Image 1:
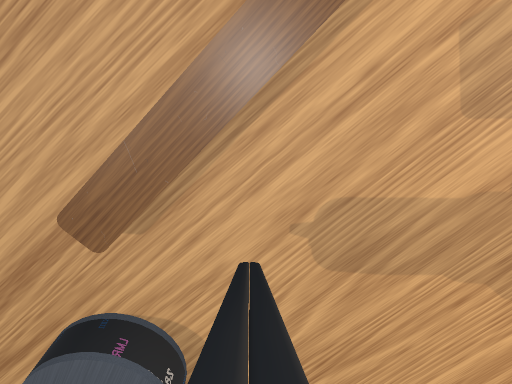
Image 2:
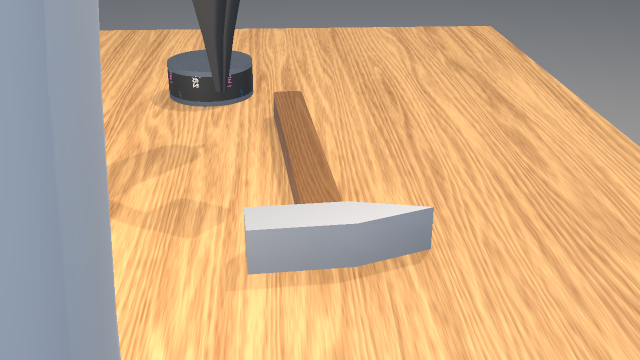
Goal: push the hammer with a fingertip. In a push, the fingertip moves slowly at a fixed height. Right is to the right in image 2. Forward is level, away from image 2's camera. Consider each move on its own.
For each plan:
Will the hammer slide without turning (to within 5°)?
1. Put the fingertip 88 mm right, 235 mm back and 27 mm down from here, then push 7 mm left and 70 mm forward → Yes.
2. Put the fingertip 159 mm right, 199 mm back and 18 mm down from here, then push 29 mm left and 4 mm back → Yes.
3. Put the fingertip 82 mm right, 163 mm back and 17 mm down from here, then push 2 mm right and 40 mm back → Yes.
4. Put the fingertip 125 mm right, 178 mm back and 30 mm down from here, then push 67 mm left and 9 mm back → Yes.
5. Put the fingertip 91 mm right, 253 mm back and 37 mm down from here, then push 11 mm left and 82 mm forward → Yes.
